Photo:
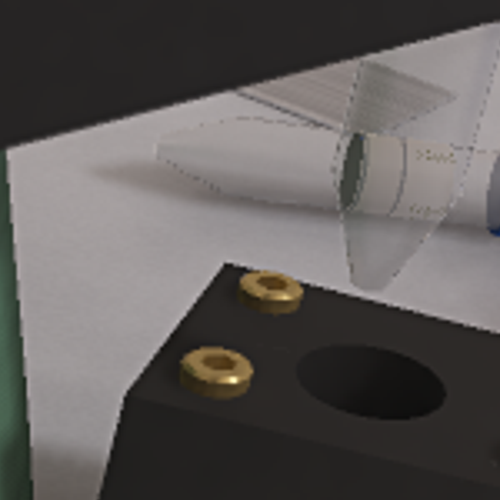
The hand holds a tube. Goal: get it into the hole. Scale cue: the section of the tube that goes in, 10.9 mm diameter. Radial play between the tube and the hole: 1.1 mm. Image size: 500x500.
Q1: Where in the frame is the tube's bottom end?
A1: (368, 284)
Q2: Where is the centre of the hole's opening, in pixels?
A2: (371, 381)
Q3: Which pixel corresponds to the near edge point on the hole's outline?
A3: (362, 416)
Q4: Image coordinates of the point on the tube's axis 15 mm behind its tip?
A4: (413, 120)
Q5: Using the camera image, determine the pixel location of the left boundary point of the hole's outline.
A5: (296, 365)
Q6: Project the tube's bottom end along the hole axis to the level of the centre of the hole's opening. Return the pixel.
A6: (337, 394)
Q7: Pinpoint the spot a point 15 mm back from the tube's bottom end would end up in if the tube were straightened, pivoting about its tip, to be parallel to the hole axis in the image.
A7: (414, 120)
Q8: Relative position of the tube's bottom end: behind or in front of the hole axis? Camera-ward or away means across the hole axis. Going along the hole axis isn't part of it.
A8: In front
